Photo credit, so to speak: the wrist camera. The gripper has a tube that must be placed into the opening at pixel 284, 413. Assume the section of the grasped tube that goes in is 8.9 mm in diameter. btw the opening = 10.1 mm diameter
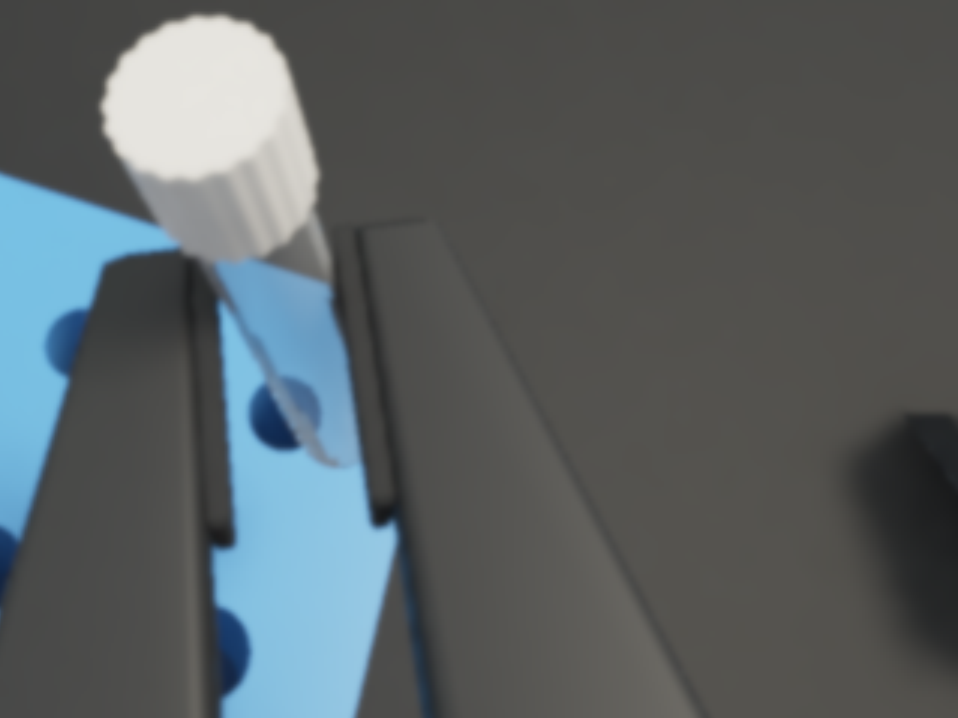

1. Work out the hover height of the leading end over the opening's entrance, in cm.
3.43 cm

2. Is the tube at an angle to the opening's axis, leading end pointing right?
yes

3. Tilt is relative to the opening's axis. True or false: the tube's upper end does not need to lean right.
false

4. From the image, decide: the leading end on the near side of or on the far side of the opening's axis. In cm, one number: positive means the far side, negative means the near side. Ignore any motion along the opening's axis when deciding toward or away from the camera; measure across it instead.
-1.03

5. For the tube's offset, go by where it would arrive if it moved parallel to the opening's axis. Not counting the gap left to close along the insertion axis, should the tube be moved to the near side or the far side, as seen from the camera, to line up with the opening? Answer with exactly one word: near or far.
far

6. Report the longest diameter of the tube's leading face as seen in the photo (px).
80 px

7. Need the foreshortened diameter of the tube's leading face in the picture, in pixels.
75 px

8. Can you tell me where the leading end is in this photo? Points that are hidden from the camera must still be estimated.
(340, 426)

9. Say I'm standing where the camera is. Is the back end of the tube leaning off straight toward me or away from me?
Toward

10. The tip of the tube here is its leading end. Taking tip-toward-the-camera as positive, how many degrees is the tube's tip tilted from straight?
-5.1 degrees

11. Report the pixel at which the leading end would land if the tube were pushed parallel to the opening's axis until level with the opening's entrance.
(307, 508)
